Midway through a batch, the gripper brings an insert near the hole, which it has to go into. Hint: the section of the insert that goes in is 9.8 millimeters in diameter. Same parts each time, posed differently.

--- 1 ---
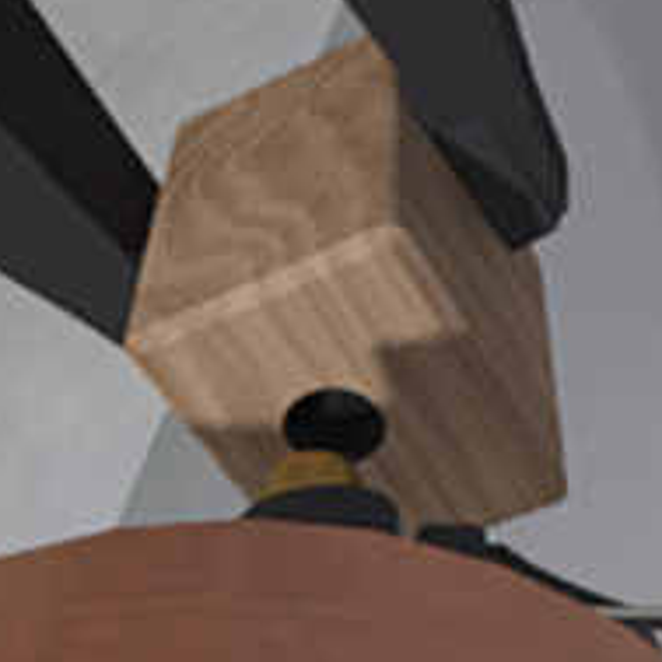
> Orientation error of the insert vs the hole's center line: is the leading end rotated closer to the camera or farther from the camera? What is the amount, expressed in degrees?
16° closer

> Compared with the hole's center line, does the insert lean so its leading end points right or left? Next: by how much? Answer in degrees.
9° left

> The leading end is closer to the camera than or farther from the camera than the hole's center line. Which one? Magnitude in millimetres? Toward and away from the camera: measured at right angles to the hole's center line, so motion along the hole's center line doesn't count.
0.1 mm closer

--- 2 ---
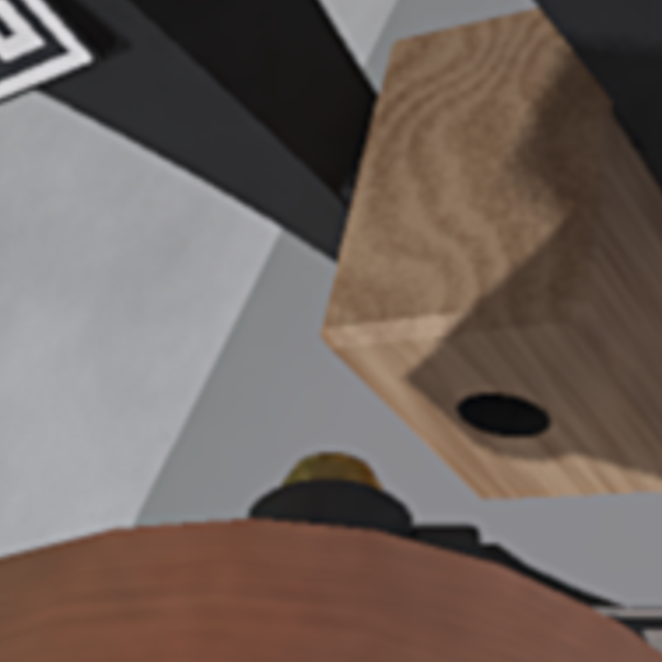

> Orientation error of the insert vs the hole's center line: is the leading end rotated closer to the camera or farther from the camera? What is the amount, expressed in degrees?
11° farther

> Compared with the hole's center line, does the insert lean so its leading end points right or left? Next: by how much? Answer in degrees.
9° left

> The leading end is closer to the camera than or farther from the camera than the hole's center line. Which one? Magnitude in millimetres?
11.8 mm closer

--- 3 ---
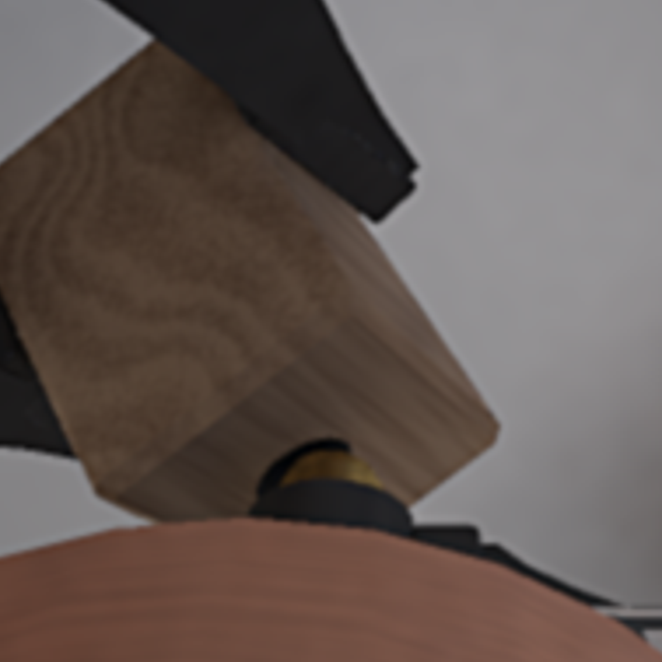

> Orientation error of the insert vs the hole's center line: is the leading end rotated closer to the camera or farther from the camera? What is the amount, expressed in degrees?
10° farther

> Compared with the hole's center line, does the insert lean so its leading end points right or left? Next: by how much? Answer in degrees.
26° right

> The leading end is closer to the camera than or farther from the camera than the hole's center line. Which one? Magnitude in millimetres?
2.6 mm closer

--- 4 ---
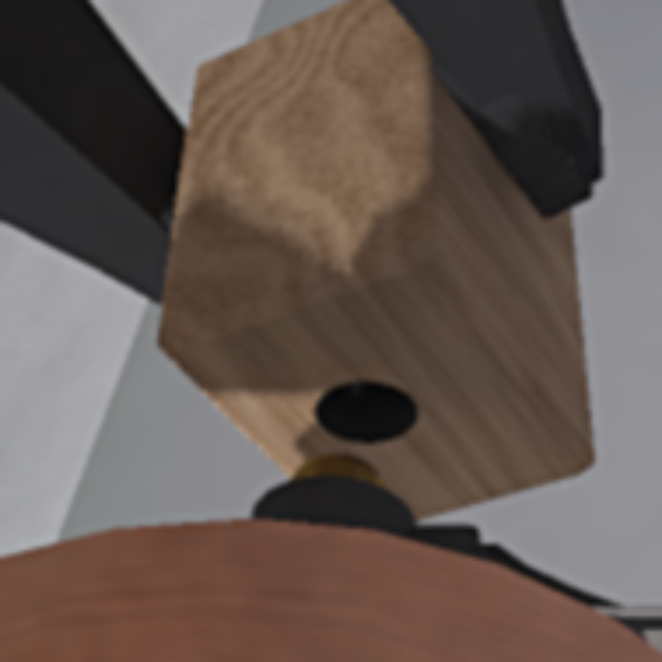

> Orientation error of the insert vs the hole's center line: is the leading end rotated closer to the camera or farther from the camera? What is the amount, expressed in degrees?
3° farther

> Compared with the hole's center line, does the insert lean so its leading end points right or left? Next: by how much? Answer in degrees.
3° right

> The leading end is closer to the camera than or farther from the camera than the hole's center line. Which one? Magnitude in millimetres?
0.2 mm farther

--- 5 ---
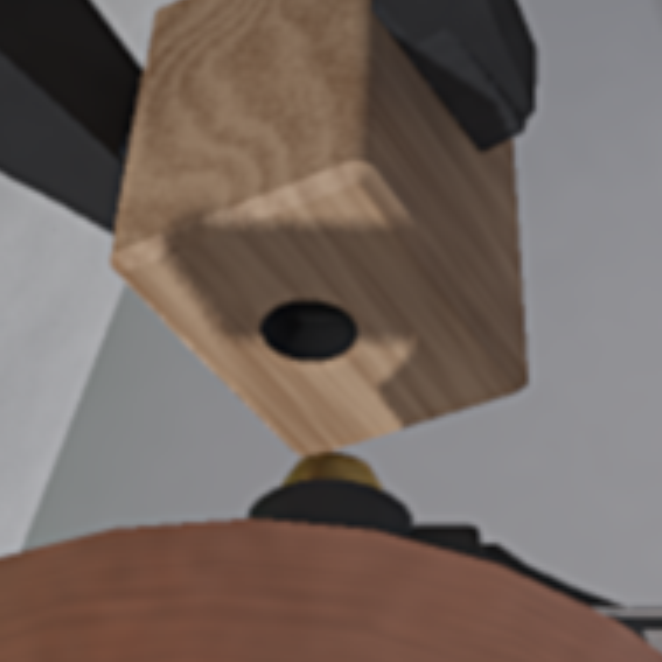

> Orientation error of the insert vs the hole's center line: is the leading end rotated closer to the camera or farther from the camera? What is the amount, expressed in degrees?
0°

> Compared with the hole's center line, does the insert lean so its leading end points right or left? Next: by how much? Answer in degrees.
0°

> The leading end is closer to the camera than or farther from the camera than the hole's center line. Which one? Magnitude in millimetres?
2.2 mm closer

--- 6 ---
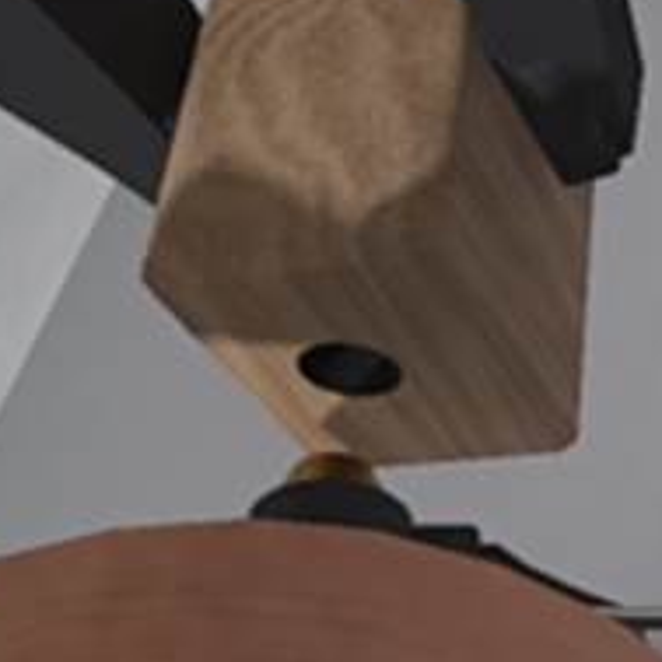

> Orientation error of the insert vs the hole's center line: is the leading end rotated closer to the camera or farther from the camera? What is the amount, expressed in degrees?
10° farther

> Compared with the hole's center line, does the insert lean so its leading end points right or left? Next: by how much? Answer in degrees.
5° left

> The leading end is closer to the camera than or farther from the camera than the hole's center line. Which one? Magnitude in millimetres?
5.2 mm farther

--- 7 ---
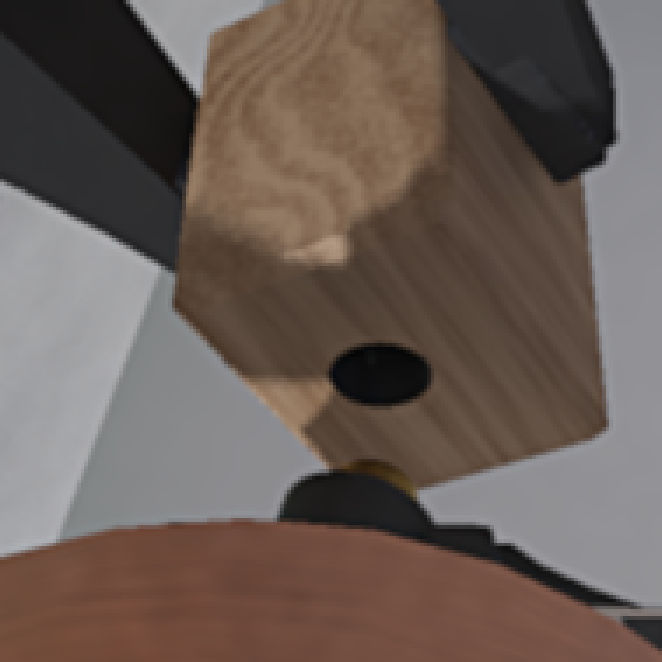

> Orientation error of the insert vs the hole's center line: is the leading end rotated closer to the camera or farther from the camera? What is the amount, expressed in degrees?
9° farther

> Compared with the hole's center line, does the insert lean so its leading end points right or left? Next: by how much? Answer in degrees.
15° right

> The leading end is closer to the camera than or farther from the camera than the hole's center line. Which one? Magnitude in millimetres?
3.7 mm farther

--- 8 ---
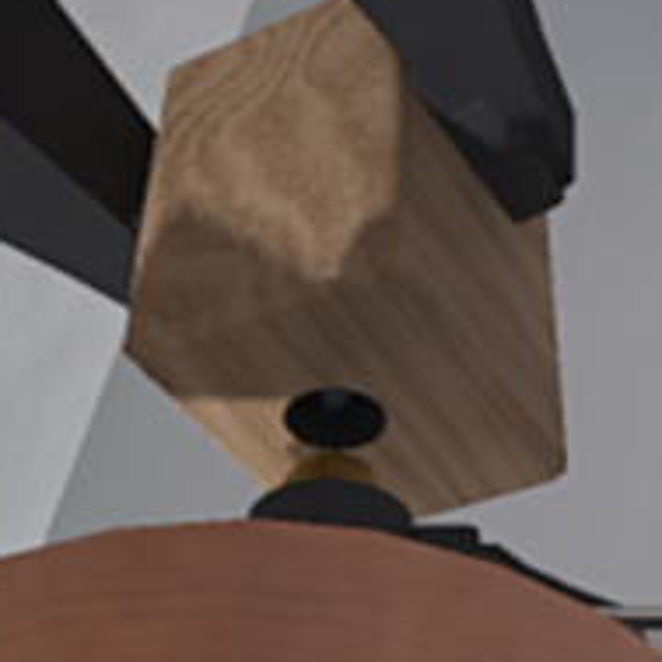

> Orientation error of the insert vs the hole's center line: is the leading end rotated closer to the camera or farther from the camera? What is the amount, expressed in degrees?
0°

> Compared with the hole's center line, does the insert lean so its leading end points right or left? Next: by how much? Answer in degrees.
0°

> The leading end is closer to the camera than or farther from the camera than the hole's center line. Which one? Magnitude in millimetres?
0.0 mm
